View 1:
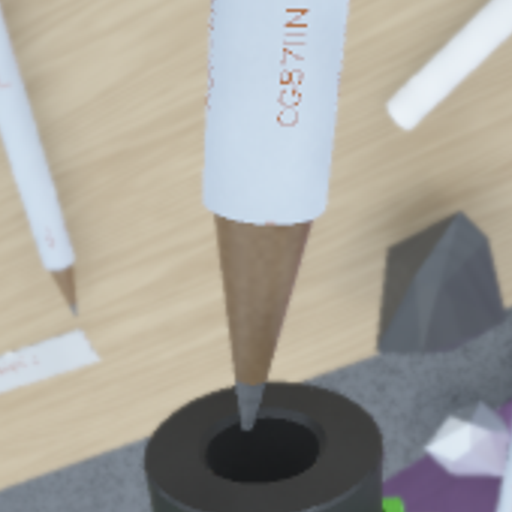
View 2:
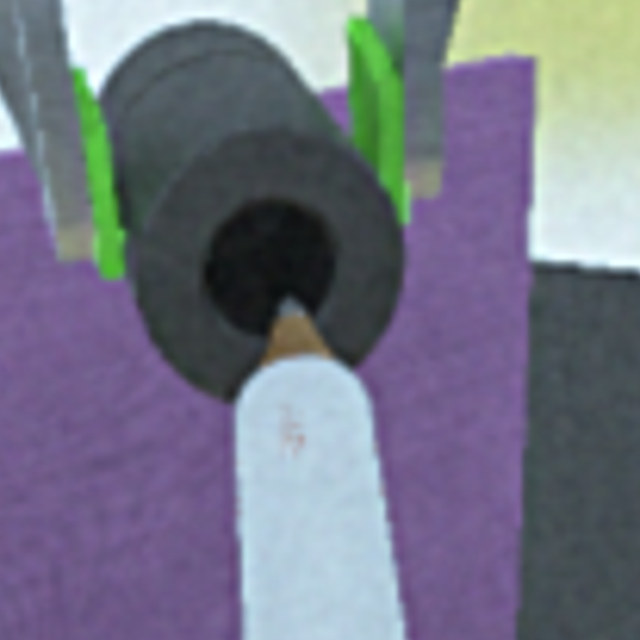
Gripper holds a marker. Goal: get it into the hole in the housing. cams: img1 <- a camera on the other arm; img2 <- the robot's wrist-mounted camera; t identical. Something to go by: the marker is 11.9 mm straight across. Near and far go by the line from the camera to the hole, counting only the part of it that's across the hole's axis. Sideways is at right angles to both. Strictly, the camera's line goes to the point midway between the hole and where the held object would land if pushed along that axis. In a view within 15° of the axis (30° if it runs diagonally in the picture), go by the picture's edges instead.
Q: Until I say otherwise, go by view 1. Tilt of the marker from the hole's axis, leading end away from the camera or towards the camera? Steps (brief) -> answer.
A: If it were straight, the marker would be seen about 56° from end-on
It's seen about 60° from end-on
Its back end leans 60 - 56 = 4° away from the camera, so its leading end points towards the camera
So: towards
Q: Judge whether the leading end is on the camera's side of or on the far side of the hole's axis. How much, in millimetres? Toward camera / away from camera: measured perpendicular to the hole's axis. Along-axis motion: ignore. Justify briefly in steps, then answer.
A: View 1: leading end at (247, 427), hole at (261, 443)
View 2: leading end at (290, 305), hole at (272, 274)
Let g be the gap along the axis, d the offset away from view 1's camera, and s the offset to the right in view 1
s ≈ -1.5 mm
In view 1 it looks 2.0 mm out along the axis: 0.82 g + 0.57 d = 2.0
In view 2 it looks 3.4 mm out along the axis: 0.34 g + 0.87 d - 0.36 s = 3.4
Solving: g = 0.2 mm, d = 3.2 mm
So: far side, 3.2 mm
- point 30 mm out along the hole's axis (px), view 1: (238, 171)
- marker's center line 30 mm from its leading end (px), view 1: (268, 149)
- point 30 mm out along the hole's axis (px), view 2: (334, 385)
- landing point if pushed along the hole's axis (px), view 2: (290, 304)
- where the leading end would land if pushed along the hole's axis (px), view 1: (247, 428)
